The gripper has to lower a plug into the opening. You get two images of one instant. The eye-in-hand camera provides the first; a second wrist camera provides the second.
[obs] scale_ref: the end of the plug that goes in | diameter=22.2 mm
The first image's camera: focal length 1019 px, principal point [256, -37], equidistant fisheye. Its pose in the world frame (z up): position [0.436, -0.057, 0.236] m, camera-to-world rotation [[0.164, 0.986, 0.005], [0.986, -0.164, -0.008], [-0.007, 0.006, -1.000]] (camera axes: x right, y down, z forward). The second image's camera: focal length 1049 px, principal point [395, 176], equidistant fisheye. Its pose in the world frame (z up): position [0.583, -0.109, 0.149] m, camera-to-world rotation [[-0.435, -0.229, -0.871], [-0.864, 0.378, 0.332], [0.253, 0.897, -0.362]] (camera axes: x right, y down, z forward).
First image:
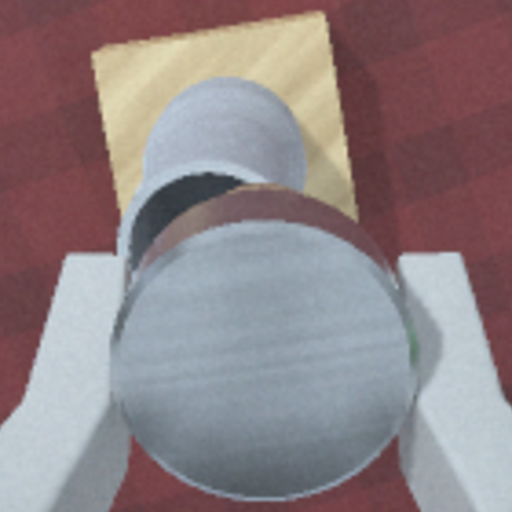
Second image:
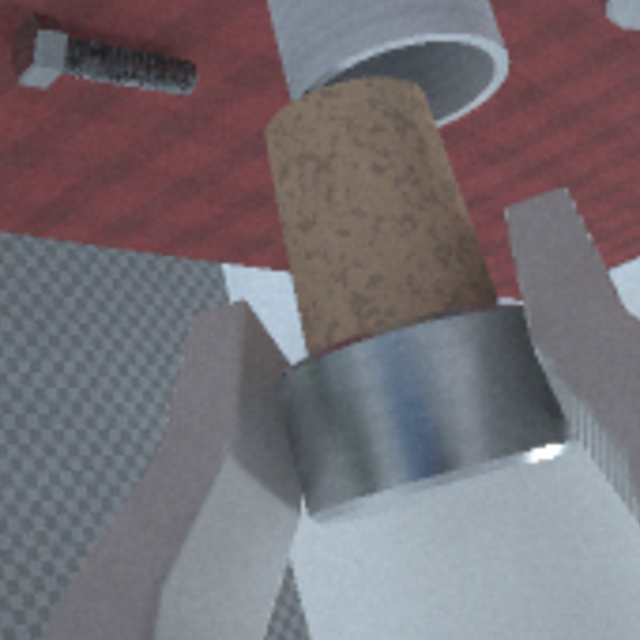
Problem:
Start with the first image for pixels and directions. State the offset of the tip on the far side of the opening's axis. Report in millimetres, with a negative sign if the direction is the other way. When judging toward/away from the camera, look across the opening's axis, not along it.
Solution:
-0.9
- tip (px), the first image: [263, 250]
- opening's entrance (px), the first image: [209, 250]
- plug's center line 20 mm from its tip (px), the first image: [263, 293]
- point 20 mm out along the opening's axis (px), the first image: [201, 296]
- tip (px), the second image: [345, 118]
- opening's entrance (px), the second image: [403, 93]
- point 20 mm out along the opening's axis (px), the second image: [448, 246]
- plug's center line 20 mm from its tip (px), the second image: [387, 272]
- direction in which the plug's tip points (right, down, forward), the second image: [-0.26, -0.90, 0.35]
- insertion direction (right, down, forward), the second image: [-0.25, -0.90, 0.36]
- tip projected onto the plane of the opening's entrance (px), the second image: [345, 115]
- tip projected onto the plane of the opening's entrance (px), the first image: [263, 250]
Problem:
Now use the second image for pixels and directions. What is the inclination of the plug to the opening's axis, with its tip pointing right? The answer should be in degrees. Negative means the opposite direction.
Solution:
-0.2
